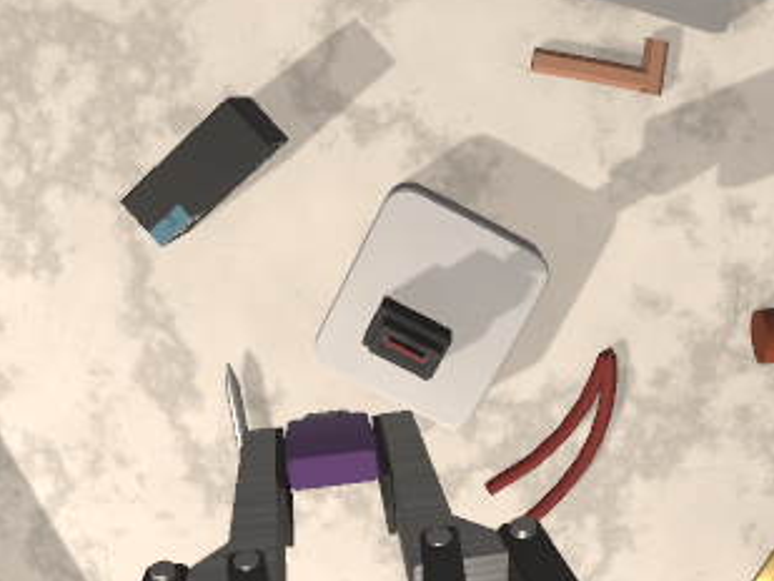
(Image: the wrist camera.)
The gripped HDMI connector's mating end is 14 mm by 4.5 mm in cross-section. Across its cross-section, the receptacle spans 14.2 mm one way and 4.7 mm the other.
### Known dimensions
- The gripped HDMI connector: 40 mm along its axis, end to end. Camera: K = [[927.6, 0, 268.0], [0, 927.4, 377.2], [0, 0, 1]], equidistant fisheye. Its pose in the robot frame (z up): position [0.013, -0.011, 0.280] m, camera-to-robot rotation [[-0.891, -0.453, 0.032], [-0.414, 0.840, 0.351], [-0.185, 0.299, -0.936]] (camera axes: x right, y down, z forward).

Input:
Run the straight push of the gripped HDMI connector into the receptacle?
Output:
Not yet. Swing the gripped HDMI connector's back end 7.7 degrees left and 7.0 degrees farther from the camera, pivoting on its leading end. Roll it 33.2 degrees clockwise, as seen from its back end. Move the gripped HDMI connector 15 mm right and 16 mm closer to the camera. Then guide it straight in.
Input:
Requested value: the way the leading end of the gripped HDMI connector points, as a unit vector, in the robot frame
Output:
[0.11, 0.15, -0.98]
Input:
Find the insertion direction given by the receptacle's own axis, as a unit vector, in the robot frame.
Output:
[0.00, 0.00, -1.00]
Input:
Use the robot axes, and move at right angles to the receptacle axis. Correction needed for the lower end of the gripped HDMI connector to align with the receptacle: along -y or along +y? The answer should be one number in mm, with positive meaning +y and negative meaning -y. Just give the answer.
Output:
-19
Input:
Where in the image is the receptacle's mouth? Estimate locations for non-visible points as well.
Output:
(404, 352)
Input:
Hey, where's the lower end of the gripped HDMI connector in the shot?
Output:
(327, 420)
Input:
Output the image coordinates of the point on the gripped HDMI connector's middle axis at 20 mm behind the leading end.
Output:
(329, 443)
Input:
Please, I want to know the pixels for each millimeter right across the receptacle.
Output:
3.8
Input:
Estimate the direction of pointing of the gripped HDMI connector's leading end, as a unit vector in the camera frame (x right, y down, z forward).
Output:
[0.03, -0.22, 0.98]
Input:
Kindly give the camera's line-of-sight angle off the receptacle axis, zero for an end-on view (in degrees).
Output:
16.1
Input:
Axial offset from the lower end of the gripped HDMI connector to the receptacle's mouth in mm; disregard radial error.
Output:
21 mm
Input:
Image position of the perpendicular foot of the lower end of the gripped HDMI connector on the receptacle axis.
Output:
(400, 377)
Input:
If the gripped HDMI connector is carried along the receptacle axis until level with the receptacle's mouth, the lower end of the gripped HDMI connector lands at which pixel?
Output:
(337, 393)
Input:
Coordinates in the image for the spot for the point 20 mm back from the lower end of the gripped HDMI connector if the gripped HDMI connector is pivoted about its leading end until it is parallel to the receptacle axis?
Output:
(316, 449)
